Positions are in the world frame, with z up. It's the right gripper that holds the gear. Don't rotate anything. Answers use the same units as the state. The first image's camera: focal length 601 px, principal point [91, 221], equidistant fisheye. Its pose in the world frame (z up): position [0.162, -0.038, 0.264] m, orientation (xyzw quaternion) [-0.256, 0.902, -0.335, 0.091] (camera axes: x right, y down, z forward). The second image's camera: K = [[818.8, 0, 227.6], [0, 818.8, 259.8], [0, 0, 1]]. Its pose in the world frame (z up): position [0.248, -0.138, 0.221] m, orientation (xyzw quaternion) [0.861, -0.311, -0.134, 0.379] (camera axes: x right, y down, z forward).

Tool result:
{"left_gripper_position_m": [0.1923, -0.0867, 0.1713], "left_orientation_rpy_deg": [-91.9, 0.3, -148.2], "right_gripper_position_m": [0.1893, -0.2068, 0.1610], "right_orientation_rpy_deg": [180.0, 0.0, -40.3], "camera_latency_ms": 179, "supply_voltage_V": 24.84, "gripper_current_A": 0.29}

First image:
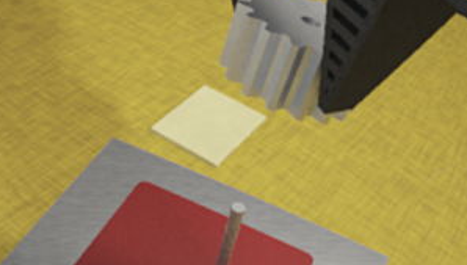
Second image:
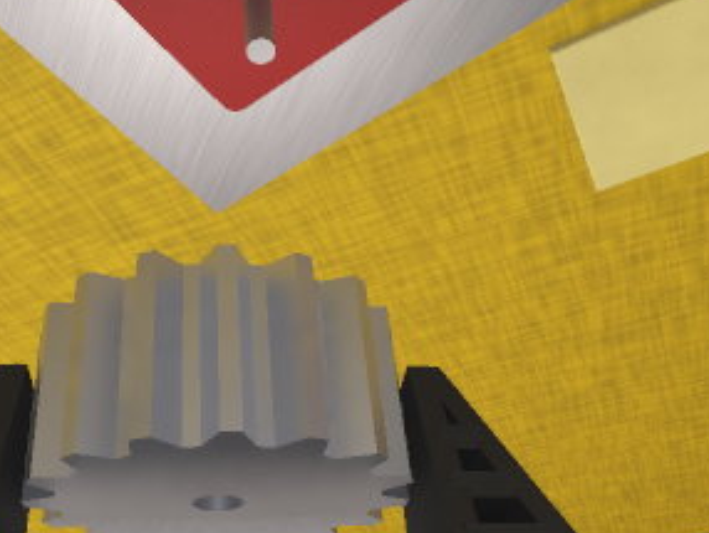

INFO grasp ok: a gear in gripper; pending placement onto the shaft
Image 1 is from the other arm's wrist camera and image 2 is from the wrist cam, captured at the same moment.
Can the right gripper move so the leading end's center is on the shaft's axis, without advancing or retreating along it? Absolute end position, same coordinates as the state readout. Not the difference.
[0.1958, -0.2125, 0.1610]

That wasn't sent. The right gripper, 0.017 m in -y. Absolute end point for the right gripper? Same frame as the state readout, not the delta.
[0.1893, -0.2238, 0.1610]
